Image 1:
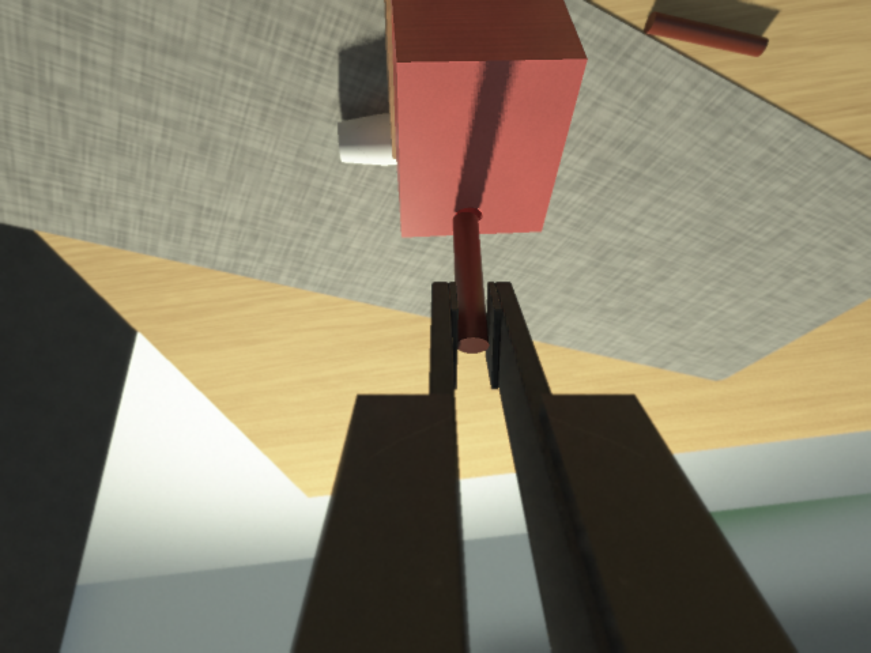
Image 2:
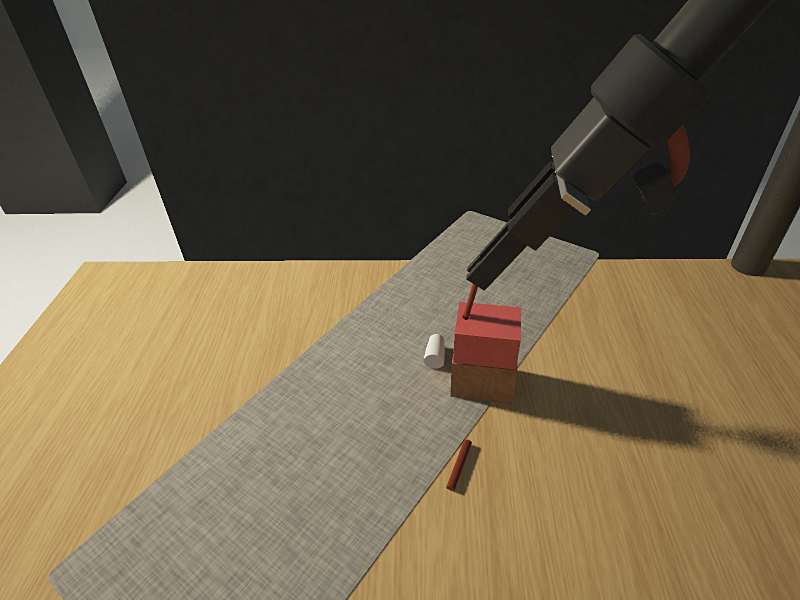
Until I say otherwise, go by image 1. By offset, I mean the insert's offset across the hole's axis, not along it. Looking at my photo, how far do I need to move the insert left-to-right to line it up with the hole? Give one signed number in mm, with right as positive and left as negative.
+1.2 mm
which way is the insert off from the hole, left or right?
left
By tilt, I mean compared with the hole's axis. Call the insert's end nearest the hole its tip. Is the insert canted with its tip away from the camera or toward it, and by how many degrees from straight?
Tip away from the camera, 11.1°
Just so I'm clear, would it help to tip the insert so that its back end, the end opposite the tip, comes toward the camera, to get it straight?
No
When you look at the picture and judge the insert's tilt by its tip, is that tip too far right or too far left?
The tip is too far right.
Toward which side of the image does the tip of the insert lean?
Right
